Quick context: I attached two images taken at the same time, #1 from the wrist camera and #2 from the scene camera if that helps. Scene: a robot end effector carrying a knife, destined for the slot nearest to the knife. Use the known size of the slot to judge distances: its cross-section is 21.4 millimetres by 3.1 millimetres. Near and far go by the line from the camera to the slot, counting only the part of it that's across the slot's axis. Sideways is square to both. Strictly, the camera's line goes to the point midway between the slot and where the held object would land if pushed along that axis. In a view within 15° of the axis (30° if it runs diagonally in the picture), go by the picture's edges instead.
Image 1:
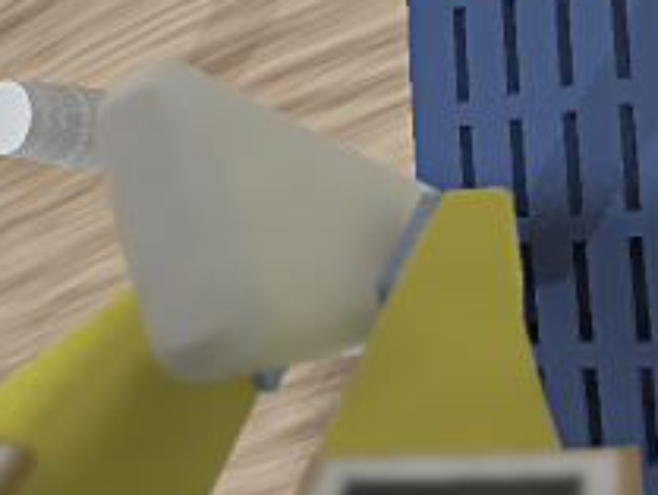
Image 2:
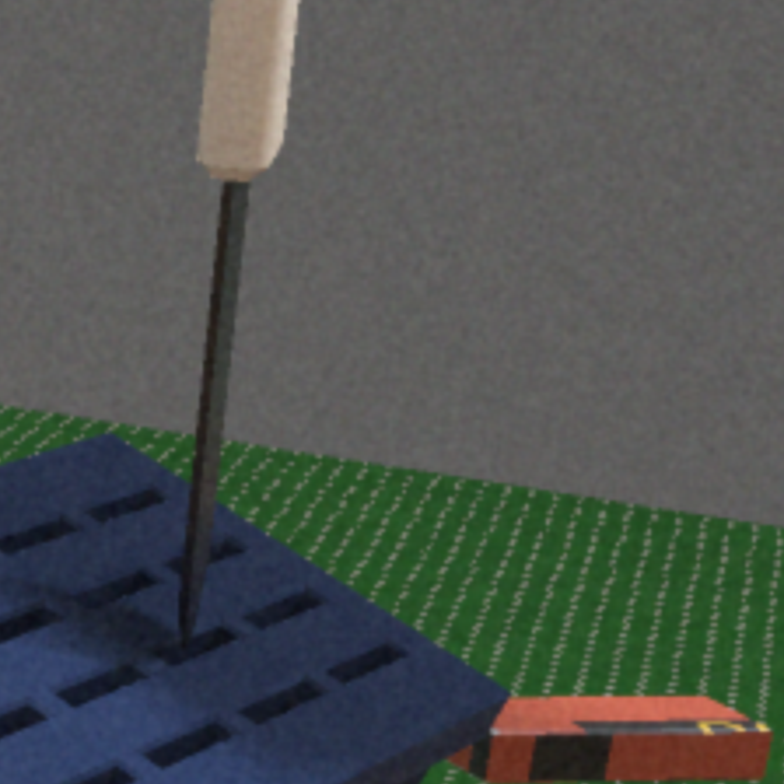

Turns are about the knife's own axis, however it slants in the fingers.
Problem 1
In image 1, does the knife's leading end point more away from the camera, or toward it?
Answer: Away
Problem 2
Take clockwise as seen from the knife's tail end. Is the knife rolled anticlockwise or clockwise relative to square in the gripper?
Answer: Anticlockwise
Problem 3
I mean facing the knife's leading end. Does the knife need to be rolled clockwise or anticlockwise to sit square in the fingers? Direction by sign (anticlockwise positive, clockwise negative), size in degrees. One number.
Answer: 19
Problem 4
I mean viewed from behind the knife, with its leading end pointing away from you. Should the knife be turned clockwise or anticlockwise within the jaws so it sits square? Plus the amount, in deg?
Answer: Clockwise, 19°
